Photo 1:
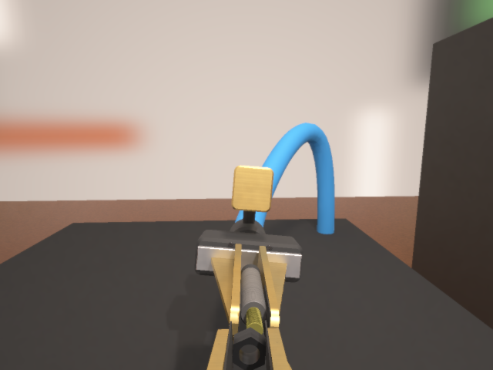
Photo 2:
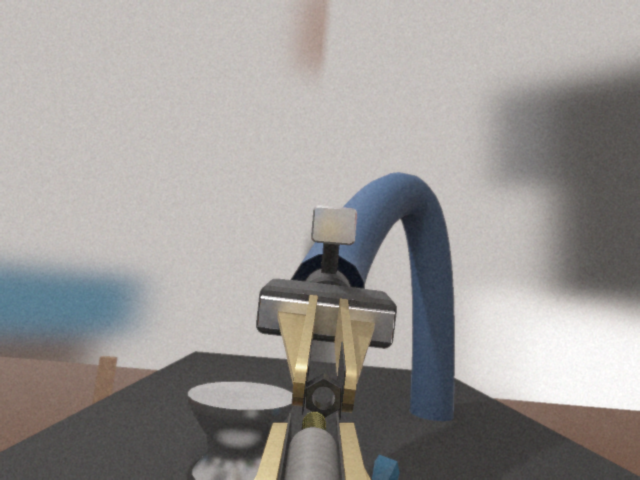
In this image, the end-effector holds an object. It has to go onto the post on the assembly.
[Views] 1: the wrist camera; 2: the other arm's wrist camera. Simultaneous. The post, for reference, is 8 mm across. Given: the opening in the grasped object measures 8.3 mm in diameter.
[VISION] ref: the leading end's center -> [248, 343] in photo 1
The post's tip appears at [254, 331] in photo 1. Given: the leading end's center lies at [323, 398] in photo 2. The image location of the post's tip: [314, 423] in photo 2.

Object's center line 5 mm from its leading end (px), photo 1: [249, 351]
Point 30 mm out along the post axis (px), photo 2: [315, 388]
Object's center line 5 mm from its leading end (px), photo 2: [323, 393]
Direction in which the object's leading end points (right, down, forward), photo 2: [0.00, -0.07, -1.00]
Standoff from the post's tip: 14.9 mm
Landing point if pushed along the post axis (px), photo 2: [323, 416]
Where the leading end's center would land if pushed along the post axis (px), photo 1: [248, 325]

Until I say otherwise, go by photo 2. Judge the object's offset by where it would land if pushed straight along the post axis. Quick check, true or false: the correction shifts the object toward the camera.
False

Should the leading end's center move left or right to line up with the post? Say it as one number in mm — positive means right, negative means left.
-3.2

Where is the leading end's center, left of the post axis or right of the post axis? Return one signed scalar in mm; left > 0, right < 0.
-3.2
